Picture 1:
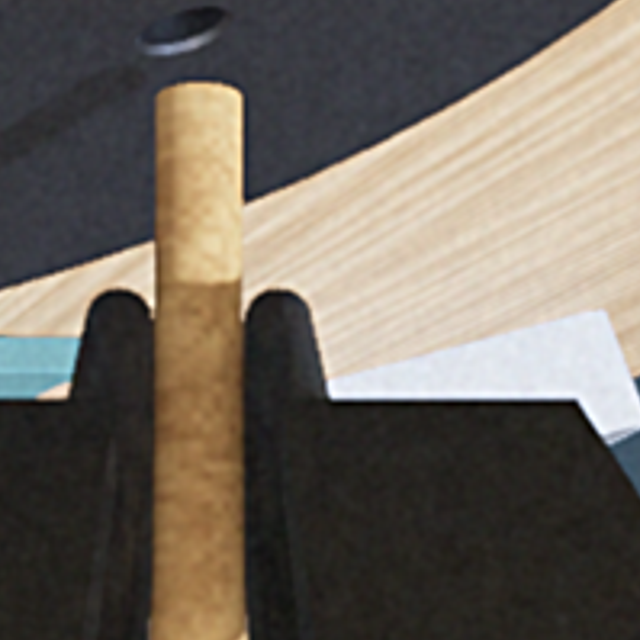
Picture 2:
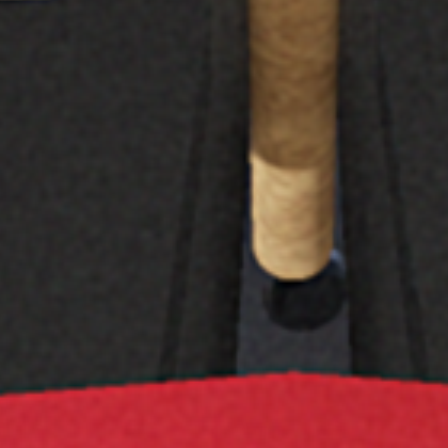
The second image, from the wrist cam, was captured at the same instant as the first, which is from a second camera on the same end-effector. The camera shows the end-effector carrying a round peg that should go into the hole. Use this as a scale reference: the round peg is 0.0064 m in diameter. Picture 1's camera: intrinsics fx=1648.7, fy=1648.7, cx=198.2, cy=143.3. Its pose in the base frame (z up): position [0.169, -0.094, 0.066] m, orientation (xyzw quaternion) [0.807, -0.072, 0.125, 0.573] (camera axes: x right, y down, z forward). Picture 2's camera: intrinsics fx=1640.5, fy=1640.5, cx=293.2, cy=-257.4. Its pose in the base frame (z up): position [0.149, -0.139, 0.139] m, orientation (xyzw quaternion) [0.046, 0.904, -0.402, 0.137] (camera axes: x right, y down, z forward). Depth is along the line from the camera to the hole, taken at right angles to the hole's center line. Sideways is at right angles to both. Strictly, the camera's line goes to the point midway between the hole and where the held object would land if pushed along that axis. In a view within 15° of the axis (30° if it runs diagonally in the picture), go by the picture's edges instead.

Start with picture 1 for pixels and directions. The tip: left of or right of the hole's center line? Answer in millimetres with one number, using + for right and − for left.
-0.5
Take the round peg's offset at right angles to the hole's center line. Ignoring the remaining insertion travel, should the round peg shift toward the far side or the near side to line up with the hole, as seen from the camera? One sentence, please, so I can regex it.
It should shift toward the near side.
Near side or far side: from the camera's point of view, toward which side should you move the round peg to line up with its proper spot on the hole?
Near side
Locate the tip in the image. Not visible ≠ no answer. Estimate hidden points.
[198, 98]
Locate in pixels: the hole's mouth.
[184, 31]
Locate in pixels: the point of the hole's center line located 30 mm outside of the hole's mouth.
[304, 410]
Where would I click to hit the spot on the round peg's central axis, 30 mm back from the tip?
[198, 503]
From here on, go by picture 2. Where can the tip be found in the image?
[293, 243]
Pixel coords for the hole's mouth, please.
[307, 287]
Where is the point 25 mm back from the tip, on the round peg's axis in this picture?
[293, 50]
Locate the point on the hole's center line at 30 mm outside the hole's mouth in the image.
[189, 75]
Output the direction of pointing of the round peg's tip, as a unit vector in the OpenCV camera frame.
[0.00, 0.75, 0.66]
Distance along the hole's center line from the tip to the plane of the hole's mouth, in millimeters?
5.2 mm
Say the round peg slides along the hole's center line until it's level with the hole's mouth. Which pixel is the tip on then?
[311, 275]
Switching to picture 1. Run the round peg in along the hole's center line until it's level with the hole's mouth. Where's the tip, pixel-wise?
[179, 38]
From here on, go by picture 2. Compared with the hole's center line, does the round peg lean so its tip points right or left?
Left
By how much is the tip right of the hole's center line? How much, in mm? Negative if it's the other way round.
0.8
